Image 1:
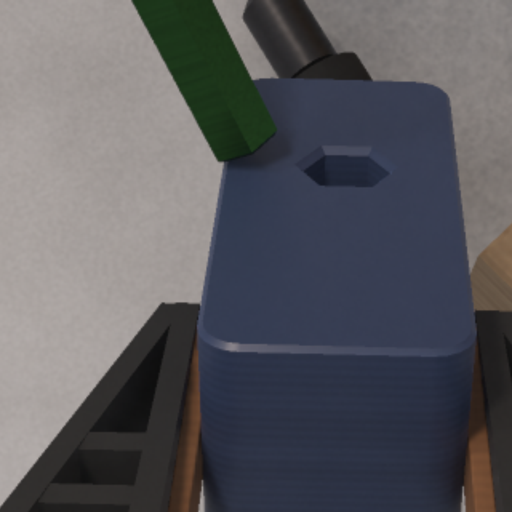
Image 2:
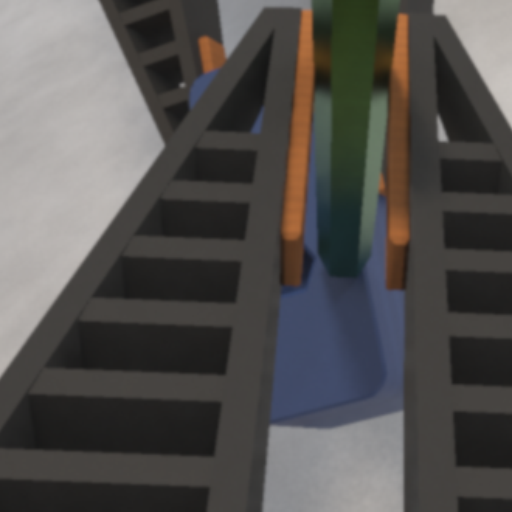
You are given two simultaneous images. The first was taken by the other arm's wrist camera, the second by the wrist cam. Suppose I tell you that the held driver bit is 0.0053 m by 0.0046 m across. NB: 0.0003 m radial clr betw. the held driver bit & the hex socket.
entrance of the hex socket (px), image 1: (346, 165)
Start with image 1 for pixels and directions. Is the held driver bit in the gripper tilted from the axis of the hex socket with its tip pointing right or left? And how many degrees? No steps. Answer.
right, 25°
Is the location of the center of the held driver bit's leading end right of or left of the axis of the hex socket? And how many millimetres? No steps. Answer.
left, 6.9 mm
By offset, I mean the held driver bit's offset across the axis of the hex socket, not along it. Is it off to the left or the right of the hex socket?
left
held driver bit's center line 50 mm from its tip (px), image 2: (352, 70)
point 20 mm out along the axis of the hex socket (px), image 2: (187, 239)
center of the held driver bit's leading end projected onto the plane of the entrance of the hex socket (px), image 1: (245, 157)
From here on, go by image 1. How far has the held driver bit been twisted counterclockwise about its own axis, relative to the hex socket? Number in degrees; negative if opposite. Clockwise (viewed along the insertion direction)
-13
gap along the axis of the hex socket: 1.1 mm
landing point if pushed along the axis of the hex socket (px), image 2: (348, 257)
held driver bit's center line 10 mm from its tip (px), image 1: (178, 14)
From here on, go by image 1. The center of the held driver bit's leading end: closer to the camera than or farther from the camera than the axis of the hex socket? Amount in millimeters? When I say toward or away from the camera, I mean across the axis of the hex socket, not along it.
farther, 1.1 mm
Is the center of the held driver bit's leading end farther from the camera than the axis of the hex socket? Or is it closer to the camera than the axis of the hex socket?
farther
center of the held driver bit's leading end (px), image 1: (245, 143)
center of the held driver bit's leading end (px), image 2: (344, 255)
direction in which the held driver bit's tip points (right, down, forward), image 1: [0.39, 0.74, 0.55]
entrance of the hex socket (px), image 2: (285, 266)
